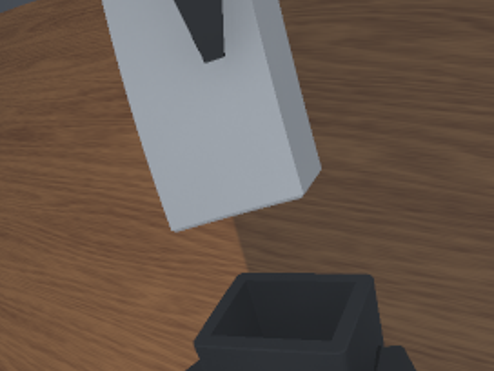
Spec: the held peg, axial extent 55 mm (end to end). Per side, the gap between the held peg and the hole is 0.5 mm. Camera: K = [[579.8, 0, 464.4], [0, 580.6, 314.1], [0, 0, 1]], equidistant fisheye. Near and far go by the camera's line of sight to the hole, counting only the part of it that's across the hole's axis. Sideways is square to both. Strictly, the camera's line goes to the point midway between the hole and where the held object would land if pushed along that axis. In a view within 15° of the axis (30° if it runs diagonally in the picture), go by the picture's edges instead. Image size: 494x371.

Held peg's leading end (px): (249, 200)
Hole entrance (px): (284, 307)
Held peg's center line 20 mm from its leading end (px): (224, 115)
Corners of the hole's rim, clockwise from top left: (245, 280), (356, 282), (331, 340), (210, 335)
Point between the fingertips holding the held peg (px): (215, 62)
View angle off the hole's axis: 55.6 degrees
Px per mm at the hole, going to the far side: 2.3
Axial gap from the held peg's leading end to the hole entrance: 29.4 mm
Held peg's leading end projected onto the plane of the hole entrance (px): (277, 306)
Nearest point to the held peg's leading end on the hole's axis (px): (257, 201)
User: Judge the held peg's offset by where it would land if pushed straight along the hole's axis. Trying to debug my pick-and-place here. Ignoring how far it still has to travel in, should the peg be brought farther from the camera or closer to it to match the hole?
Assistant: Closer
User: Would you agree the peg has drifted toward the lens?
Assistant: No
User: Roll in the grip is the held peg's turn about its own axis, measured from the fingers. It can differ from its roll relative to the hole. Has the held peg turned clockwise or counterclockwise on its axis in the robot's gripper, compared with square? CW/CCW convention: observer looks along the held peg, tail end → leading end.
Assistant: Clockwise
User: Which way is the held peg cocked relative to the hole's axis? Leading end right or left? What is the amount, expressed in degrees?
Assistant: 4.2 degrees right
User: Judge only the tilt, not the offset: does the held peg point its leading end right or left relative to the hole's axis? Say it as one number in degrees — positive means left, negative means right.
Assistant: -4.2
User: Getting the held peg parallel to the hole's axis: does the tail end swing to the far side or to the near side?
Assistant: Near side
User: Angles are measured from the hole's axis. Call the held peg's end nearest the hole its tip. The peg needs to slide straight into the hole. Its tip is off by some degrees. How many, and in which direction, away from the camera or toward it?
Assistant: 12.2 degrees, toward the camera.
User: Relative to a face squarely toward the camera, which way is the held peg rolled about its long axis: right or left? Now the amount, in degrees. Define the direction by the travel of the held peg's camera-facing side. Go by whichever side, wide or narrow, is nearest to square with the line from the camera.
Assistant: 20.4 degrees left
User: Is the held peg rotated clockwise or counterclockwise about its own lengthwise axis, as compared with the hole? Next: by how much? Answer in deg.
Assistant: 10.6 degrees counterclockwise
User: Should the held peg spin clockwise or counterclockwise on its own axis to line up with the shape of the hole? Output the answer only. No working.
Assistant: Clockwise
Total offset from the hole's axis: 2.1 mm
